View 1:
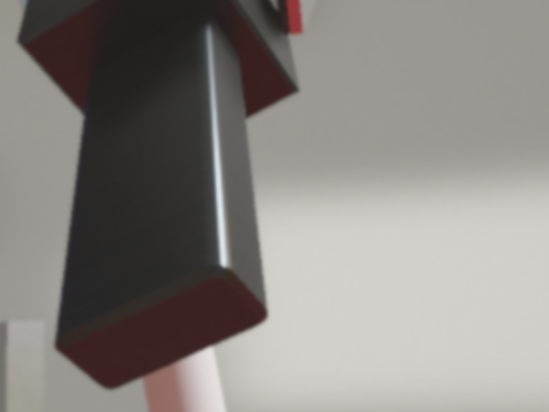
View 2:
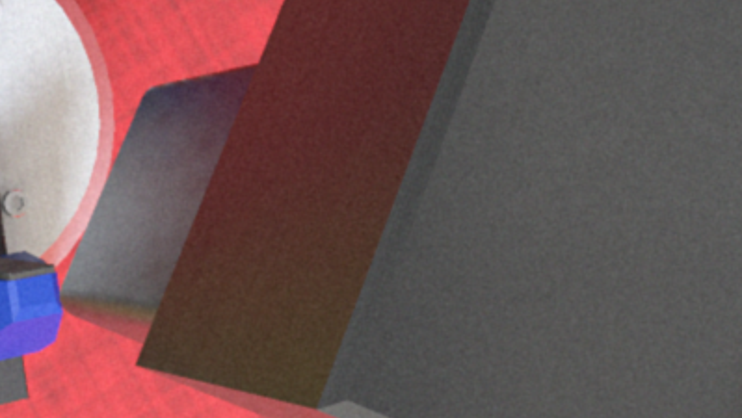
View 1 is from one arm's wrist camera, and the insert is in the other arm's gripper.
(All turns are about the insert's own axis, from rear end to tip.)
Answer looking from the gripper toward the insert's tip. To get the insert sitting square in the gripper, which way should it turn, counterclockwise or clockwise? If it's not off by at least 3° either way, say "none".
counterclockwise
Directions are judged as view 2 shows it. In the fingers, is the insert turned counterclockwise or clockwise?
clockwise
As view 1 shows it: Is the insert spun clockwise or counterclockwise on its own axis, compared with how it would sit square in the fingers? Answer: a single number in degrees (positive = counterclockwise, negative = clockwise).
+23
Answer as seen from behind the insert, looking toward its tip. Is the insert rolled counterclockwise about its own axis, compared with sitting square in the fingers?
no
